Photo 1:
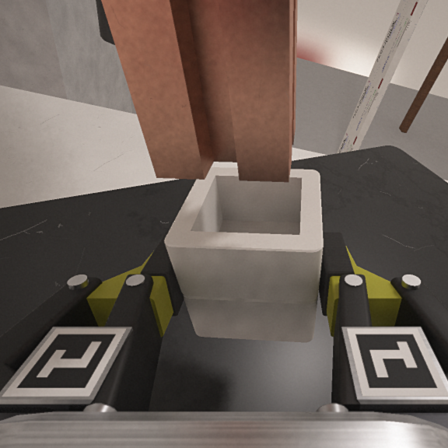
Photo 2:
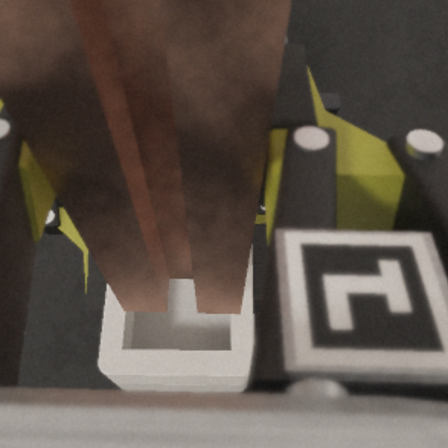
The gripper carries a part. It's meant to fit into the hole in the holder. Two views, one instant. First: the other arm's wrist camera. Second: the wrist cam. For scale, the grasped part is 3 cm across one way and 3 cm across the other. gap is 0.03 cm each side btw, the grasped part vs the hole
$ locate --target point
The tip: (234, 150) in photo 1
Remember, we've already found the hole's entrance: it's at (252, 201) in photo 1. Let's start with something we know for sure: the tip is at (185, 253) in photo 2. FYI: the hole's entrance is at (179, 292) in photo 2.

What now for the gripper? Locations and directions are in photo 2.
Move the part 2.4 mm left and 5.5 mm down in the image. Then guide it straight in.
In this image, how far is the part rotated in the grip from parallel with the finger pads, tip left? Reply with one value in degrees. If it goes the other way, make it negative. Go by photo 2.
0
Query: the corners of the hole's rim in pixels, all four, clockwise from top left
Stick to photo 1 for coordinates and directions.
(215, 175), (301, 177), (299, 234), (190, 231)
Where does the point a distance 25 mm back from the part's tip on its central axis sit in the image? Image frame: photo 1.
(221, 37)
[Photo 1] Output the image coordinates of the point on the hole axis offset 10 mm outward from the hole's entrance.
(249, 173)
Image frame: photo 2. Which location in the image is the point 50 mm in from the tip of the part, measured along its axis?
(175, 183)
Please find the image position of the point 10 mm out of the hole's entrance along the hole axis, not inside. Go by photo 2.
(177, 284)
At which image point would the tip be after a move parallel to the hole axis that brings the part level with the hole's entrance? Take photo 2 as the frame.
(188, 273)
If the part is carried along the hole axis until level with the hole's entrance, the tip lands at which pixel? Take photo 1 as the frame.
(242, 211)
